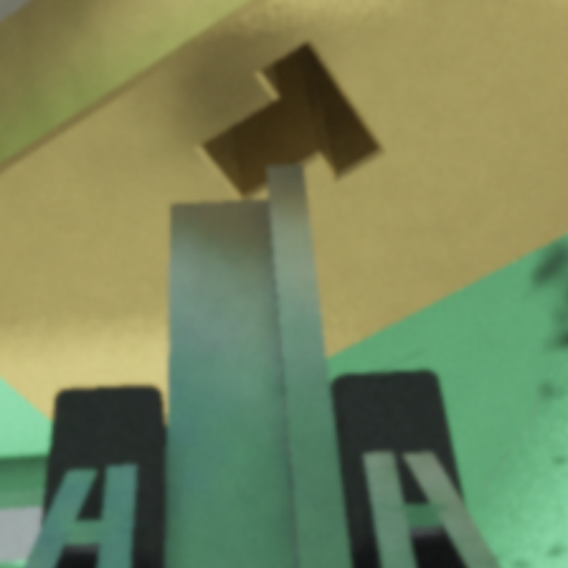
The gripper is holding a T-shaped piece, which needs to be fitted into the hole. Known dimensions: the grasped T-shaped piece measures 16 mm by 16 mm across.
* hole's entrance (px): [282, 138]
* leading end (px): [238, 222]
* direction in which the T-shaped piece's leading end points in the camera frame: [-0.03, -0.72, 0.70]
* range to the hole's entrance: 17.3 cm
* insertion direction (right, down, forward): [-0.08, -0.77, 0.63]
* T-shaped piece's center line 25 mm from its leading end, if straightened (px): [256, 365]
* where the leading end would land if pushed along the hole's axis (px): [231, 168]

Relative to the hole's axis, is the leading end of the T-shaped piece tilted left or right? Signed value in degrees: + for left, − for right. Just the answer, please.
-2

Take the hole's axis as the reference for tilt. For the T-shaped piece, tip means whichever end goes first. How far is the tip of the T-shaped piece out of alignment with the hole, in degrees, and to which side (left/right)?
2 degrees, right

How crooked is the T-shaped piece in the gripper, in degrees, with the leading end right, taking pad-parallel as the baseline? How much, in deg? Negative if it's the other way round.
0

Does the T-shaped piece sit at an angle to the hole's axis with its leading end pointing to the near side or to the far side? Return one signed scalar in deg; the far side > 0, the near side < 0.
5

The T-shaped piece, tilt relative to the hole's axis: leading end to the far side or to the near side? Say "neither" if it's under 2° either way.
far side

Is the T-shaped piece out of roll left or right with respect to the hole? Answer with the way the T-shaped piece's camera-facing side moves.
right

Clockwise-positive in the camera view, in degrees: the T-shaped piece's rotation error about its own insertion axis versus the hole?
31°

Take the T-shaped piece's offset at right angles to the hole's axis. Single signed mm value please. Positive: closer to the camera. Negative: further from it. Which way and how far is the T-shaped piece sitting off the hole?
-3.3

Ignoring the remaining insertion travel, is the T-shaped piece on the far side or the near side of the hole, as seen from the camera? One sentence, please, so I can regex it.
It is on the far side.
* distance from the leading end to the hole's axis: 7.7 mm
